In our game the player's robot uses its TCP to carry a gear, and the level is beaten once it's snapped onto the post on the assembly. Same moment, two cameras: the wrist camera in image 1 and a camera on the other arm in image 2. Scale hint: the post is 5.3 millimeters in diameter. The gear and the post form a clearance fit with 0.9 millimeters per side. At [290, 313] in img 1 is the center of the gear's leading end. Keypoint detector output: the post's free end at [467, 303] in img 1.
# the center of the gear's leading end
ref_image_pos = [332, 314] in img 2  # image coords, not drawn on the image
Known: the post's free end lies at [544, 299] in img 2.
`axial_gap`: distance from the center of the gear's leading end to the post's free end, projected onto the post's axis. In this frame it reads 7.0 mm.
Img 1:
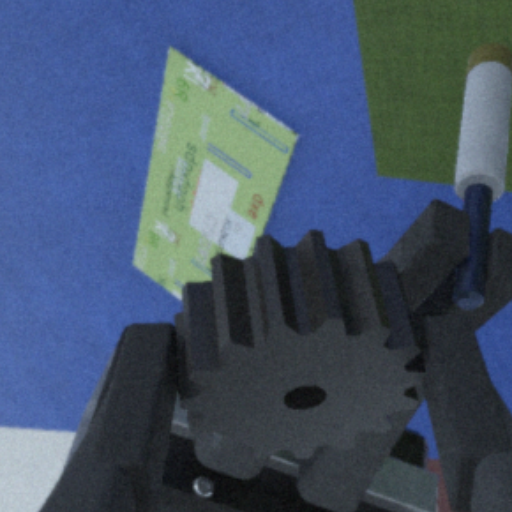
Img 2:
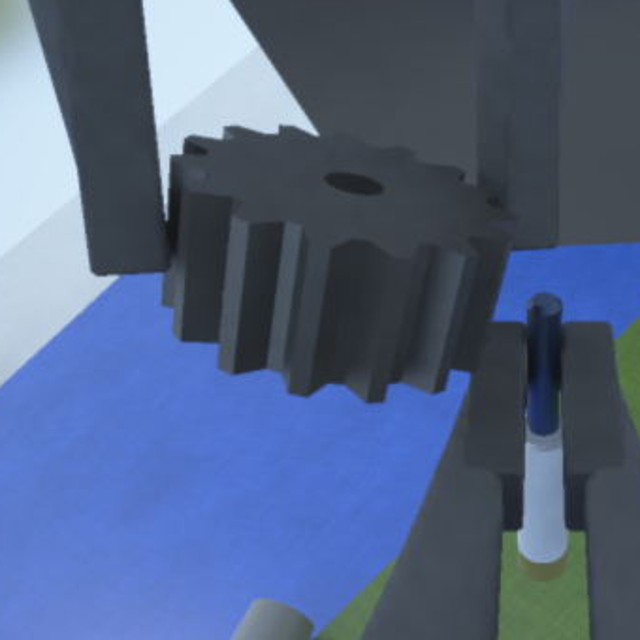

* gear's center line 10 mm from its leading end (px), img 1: [298, 359]
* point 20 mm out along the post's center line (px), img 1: [457, 405]
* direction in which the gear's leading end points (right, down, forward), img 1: [-0.13, -0.80, 0.59]
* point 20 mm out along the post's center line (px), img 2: [545, 175]
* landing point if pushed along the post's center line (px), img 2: [341, 356]
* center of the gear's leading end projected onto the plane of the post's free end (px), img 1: [297, 280]
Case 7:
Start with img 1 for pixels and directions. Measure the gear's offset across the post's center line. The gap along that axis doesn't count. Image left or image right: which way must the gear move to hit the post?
Image right
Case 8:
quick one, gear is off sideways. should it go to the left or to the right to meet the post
to the right
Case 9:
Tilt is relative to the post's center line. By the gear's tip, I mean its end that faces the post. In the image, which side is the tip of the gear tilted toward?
Left
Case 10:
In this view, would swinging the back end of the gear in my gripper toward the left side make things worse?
No
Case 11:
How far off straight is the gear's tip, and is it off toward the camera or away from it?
6°, away from the camera
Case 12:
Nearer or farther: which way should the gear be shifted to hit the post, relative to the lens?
Nearer
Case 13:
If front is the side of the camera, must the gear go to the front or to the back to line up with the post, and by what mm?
To the front, 0.9 mm.
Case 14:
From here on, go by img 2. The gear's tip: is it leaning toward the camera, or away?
toward
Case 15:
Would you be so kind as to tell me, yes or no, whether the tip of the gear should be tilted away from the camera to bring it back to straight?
Yes
